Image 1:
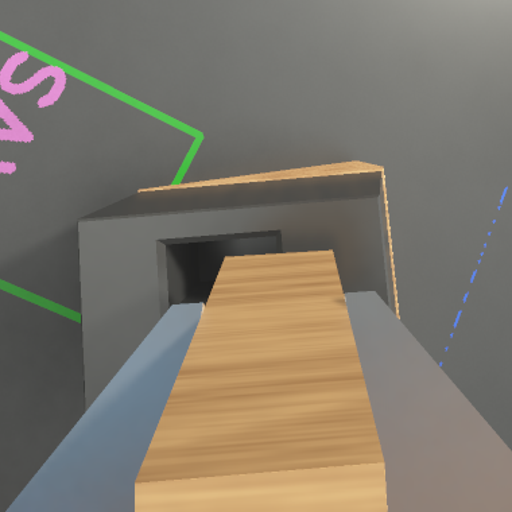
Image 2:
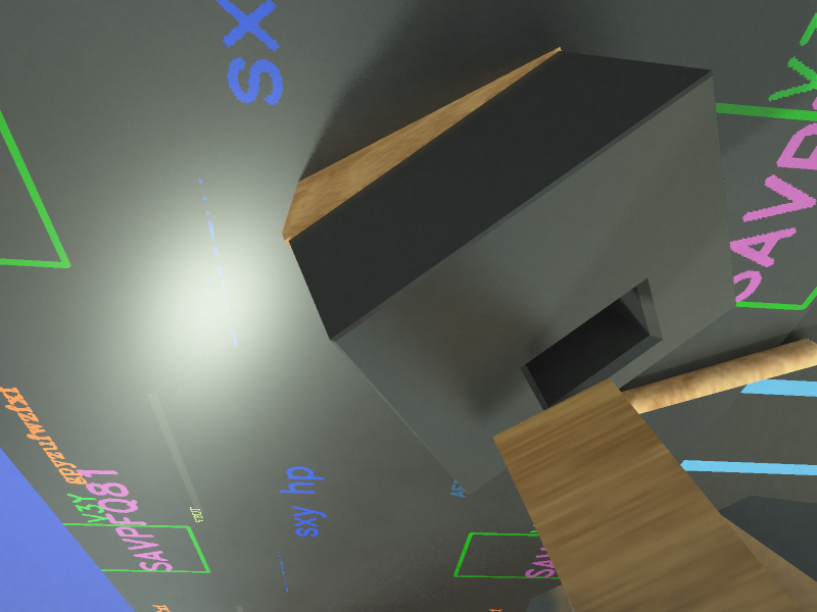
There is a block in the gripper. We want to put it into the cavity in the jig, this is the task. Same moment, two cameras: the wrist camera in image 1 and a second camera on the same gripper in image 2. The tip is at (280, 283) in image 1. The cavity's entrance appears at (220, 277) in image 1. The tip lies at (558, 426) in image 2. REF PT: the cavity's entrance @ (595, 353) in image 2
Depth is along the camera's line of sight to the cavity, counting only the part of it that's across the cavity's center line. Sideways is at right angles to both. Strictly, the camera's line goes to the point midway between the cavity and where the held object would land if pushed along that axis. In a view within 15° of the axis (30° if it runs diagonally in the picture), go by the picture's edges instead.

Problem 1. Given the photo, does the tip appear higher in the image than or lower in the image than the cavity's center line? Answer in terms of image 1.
higher
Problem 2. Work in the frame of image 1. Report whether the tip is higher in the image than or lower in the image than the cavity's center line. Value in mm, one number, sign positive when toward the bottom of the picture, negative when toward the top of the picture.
-1.5
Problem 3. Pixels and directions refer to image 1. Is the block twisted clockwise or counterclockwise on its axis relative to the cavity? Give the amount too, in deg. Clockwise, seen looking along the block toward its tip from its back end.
3° clockwise
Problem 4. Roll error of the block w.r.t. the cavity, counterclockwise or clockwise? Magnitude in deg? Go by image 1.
3° clockwise
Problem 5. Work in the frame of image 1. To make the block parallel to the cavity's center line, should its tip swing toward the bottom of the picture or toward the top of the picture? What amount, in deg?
0°
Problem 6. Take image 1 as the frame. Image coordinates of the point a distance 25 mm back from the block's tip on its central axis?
(277, 324)
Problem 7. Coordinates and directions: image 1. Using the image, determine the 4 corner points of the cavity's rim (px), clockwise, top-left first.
(163, 246), (274, 237), (280, 308), (167, 316)
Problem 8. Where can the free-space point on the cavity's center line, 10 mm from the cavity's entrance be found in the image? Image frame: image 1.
(209, 290)
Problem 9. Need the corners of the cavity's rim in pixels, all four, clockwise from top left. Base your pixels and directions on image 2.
(529, 368), (642, 288), (655, 339), (553, 411)
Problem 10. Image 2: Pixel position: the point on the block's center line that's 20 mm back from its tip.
(617, 520)
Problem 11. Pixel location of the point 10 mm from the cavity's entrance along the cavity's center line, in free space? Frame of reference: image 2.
(630, 382)
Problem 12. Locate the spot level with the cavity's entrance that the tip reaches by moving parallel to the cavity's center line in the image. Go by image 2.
(533, 397)
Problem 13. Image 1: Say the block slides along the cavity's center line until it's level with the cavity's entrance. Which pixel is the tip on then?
(286, 272)
